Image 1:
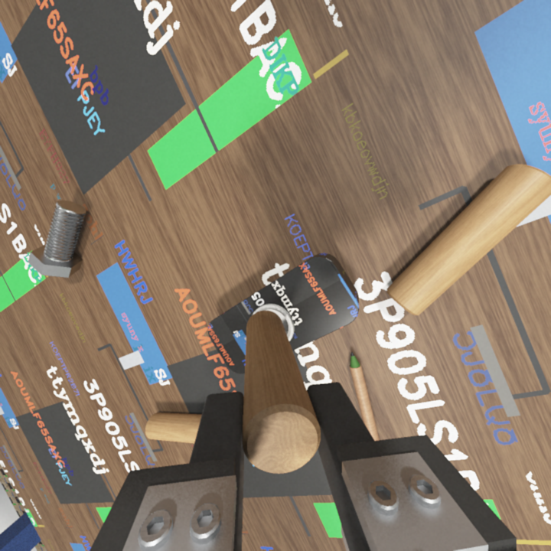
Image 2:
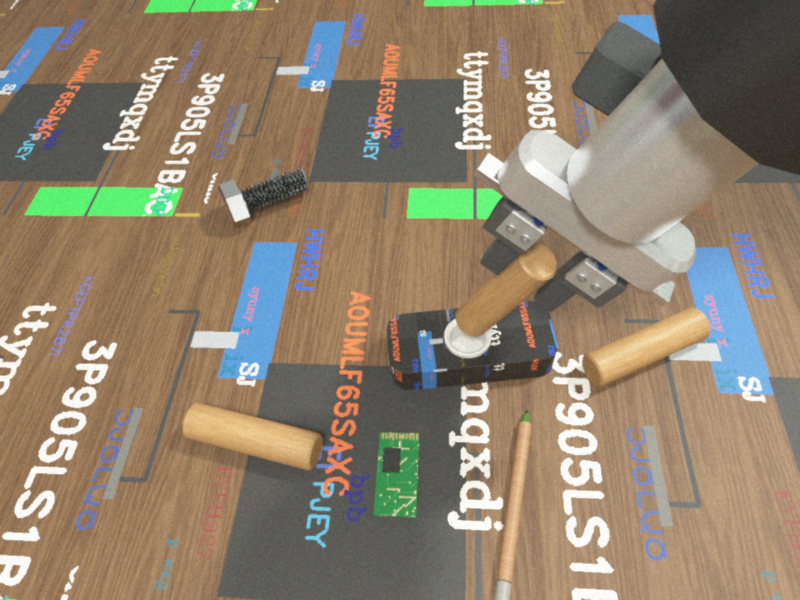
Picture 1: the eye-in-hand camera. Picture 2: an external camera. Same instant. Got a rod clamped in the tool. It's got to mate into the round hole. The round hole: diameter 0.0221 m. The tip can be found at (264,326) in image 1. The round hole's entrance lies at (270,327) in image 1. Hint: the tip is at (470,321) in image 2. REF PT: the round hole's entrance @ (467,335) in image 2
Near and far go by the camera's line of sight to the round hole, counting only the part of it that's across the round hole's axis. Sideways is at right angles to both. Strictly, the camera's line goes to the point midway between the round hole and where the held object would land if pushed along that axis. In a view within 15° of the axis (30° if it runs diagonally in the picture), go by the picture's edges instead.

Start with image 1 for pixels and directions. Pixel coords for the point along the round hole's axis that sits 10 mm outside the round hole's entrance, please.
(265,333)

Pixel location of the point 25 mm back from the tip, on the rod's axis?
(267,346)

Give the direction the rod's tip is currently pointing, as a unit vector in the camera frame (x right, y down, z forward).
[-0.10, -0.17, 0.98]

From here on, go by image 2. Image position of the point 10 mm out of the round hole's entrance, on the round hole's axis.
(468,326)

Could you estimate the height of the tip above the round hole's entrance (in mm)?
9.6 mm

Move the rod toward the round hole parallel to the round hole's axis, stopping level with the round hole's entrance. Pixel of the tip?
(470,329)

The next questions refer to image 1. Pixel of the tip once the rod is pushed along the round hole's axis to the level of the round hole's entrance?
(270,320)

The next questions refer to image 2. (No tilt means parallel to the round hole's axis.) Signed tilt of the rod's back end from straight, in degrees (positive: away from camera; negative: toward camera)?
-9°

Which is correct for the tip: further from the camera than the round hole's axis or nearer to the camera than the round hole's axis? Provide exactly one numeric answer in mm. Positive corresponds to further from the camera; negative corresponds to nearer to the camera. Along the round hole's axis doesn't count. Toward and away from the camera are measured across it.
4.0

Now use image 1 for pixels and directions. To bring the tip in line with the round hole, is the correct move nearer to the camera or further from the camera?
further

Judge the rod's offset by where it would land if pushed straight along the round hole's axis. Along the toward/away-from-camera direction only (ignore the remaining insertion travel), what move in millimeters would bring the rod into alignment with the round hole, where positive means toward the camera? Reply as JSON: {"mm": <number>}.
{"mm": -3.1}
